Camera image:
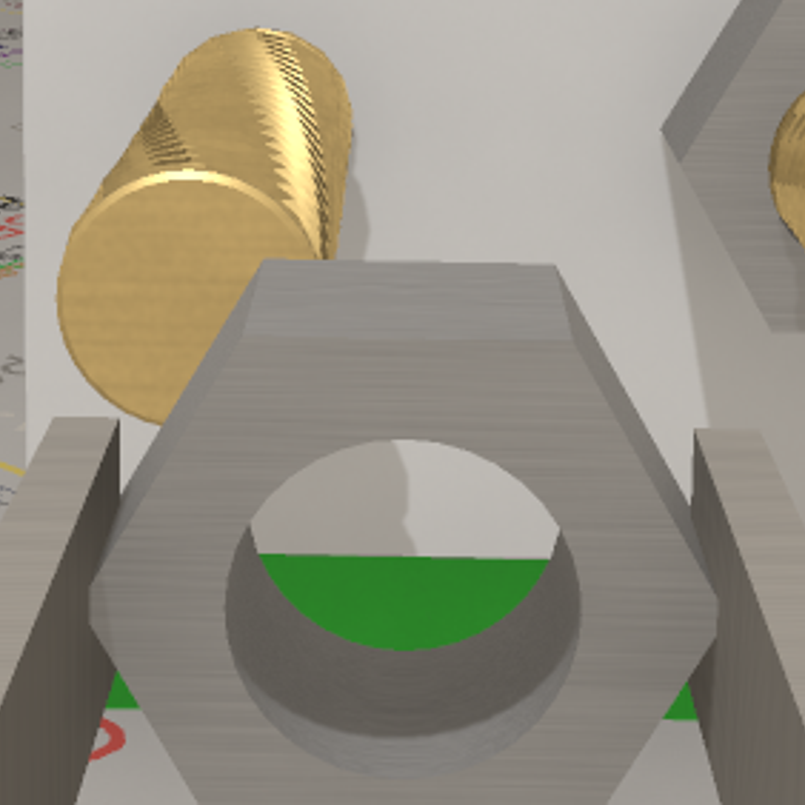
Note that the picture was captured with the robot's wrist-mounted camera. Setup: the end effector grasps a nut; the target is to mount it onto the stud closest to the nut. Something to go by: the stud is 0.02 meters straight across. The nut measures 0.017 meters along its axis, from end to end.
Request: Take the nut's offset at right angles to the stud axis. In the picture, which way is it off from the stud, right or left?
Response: right
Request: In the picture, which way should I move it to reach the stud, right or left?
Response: left
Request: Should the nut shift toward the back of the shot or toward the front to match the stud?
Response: Toward the front
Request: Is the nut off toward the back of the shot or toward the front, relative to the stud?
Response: Toward the back
